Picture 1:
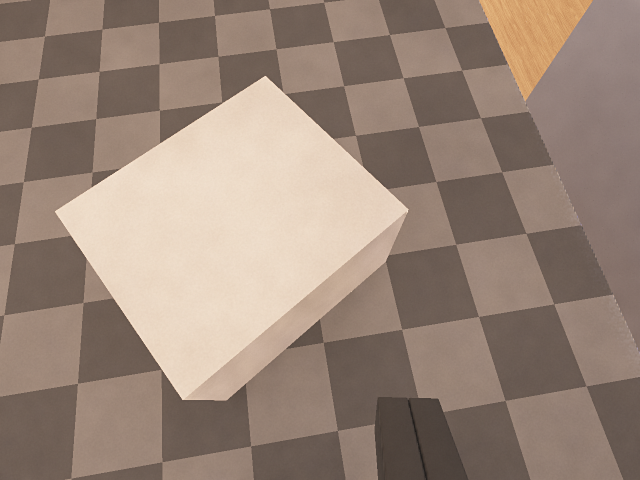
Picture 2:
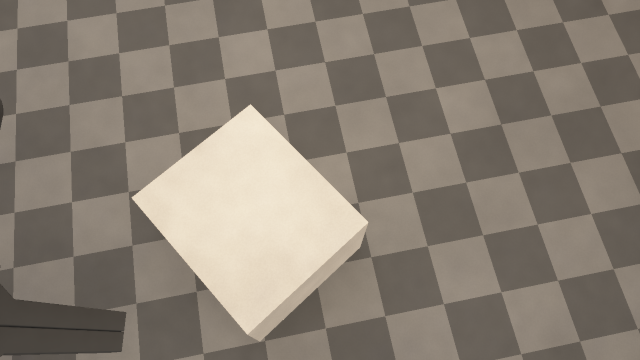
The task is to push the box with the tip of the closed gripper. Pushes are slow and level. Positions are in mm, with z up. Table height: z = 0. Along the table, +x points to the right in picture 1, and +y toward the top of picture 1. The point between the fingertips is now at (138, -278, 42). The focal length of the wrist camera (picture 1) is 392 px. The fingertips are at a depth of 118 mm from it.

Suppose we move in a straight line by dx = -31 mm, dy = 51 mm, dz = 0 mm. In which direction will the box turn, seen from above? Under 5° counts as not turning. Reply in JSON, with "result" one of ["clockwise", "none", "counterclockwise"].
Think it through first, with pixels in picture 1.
The push goes from (405, 415) to (306, 256).
In picture 1, it goes mostly up.
The center of mass is at (245, 240). Projected to the push's height, it's at (237, 224).
The push's line passes right of the center of mass.
Pushing up, right of the center of mass, turns it counterclockwise.
Answer: {"result": "counterclockwise"}

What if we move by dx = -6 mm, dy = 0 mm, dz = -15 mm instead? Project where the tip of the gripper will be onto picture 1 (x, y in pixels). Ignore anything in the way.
(379, 413)
